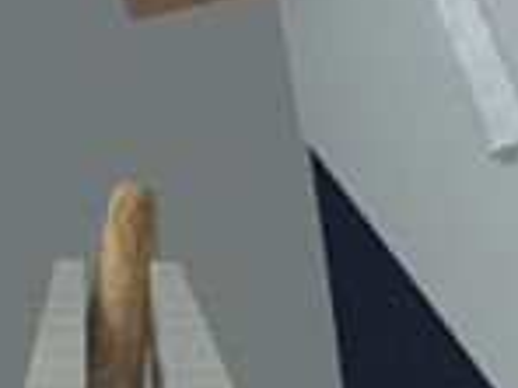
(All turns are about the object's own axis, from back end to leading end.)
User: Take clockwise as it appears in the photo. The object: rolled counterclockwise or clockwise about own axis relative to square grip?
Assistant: counterclockwise

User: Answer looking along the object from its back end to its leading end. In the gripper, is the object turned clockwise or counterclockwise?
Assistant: counterclockwise
